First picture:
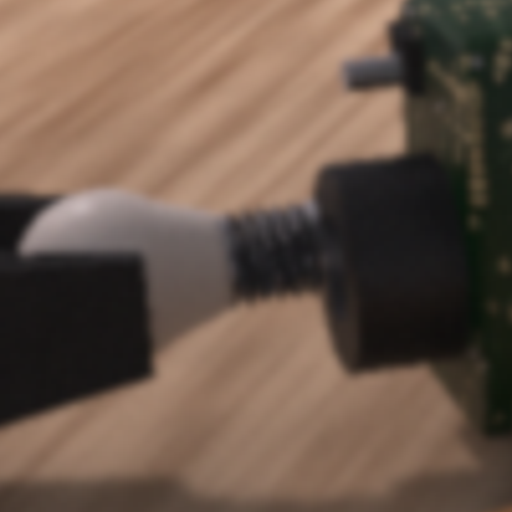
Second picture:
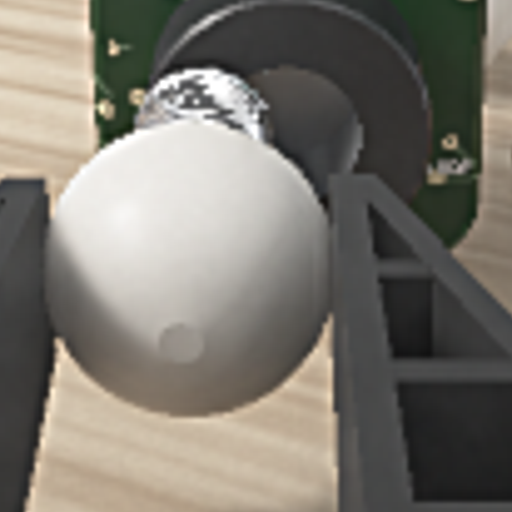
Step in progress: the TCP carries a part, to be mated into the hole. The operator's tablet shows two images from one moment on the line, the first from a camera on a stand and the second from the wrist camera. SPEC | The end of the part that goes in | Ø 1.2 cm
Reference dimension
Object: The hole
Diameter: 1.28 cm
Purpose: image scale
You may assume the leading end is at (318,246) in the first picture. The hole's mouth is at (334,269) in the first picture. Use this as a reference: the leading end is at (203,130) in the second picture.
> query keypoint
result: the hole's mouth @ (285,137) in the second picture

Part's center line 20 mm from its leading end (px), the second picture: (192,235)
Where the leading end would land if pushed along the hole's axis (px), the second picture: (203,128)
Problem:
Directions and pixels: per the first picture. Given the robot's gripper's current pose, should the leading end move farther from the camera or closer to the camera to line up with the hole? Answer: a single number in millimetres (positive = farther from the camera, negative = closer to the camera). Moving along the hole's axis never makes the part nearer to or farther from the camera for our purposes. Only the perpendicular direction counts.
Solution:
-6.4
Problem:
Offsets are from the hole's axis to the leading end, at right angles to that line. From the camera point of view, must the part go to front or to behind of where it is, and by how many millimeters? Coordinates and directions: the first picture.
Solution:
To front, 6.4 mm
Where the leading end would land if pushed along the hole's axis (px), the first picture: (321,246)
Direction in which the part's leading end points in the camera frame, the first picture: [0.95, -0.16, 0.27]
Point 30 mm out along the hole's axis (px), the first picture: (78,302)
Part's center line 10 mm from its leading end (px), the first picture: (236,259)
